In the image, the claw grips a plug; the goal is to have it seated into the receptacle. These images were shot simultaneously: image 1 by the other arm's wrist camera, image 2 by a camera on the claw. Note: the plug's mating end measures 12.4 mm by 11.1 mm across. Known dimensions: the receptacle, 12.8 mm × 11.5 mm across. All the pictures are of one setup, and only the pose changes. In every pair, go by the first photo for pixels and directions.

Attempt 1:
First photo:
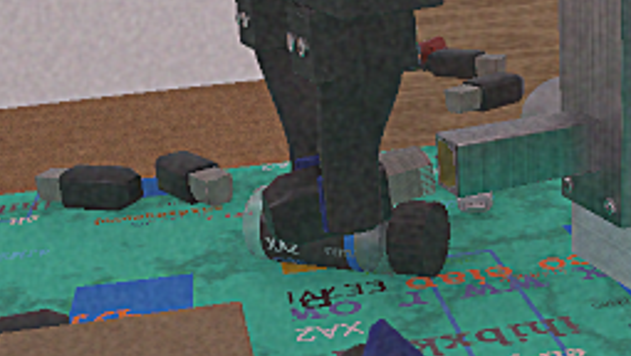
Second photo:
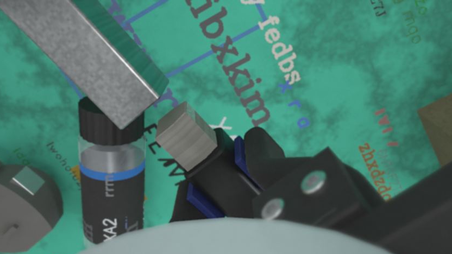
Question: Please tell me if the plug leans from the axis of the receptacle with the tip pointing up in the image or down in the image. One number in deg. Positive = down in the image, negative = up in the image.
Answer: -5

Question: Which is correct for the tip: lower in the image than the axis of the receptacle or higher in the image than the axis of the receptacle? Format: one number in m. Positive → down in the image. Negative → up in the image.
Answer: +0.0008

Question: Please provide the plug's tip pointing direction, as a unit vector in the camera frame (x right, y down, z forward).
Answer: [0.89, -0.25, 0.38]

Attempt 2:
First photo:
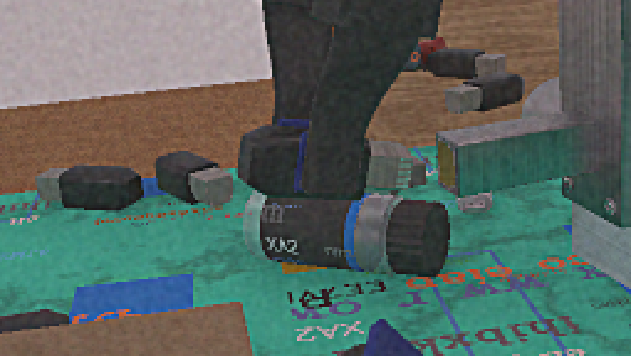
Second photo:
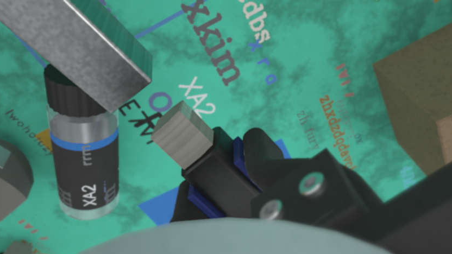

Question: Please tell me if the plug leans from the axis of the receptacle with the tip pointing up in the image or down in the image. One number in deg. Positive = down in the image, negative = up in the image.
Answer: +12

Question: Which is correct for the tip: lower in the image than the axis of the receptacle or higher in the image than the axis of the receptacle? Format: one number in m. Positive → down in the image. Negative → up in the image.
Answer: -0.0013

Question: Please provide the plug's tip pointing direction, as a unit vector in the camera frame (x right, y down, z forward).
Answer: [0.84, 0.06, 0.54]
